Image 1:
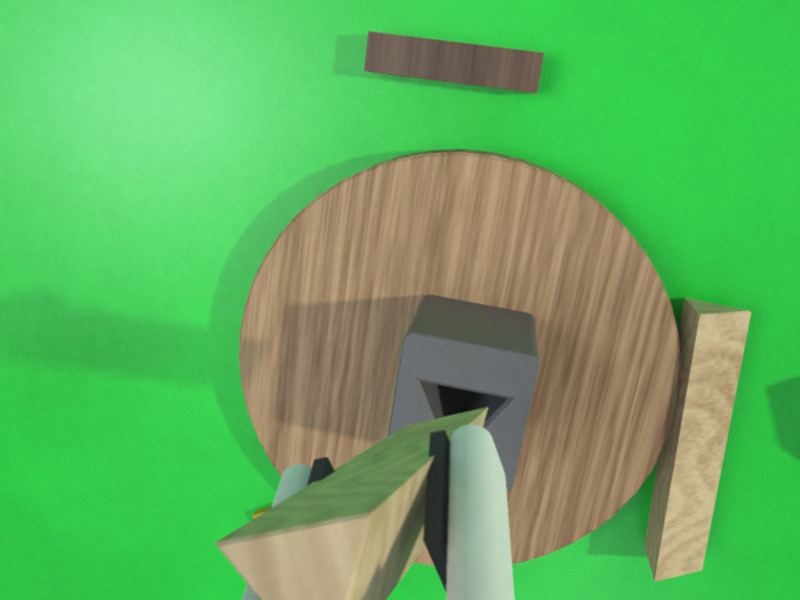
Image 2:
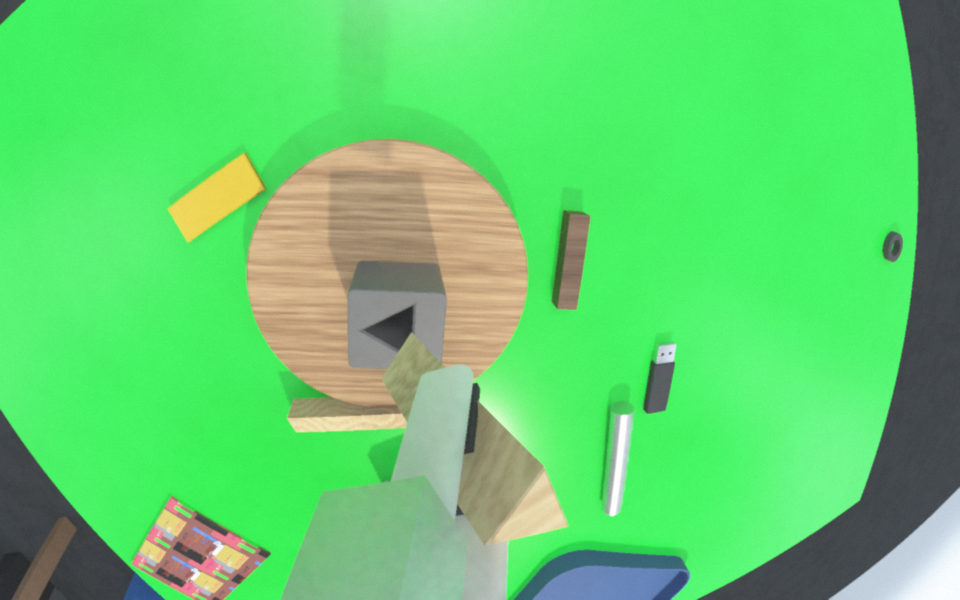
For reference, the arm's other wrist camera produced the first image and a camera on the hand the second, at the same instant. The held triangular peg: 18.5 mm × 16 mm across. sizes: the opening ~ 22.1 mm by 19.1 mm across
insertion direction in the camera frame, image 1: [0.15, -0.26, 0.95]
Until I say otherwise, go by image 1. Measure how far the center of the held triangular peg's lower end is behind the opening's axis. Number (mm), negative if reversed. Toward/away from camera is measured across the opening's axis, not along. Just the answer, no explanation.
-4.7
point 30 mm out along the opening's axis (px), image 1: x=448, y=472
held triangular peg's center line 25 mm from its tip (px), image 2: x=431, y=391
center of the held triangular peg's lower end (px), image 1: x=453, y=440
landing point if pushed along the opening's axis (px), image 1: x=460, y=396
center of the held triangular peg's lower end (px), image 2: x=408, y=362
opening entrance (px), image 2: x=395, y=332
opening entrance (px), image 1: x=458, y=414
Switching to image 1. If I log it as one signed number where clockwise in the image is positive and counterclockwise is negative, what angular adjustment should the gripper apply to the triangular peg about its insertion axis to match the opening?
26°
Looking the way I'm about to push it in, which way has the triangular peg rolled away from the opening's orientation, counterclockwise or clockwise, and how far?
Counterclockwise, 26°.
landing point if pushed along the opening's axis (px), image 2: x=408, y=331
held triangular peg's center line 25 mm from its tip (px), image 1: x=427, y=463
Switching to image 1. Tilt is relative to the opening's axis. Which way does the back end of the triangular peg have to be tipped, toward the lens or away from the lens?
Away from the lens
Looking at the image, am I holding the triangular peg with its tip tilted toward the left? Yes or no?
No
